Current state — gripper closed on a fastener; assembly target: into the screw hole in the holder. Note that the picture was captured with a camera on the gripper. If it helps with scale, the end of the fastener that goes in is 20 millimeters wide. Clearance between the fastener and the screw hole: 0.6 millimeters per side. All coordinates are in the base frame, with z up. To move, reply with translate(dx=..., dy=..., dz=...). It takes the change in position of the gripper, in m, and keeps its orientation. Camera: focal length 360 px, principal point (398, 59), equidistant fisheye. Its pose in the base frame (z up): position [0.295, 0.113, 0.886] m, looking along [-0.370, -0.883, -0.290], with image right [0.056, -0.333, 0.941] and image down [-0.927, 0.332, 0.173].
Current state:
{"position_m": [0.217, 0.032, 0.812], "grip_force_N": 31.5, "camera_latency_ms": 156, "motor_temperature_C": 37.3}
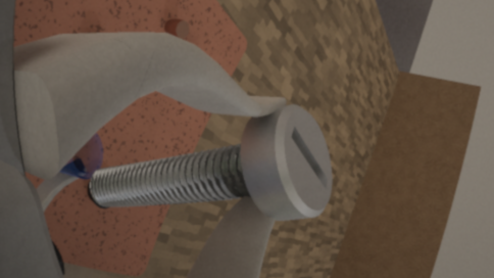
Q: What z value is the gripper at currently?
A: 0.812 m
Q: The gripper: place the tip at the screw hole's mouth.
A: translate(dx=0.011, dy=-0.003, dz=-0.019)
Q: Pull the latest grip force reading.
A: 31.5 N
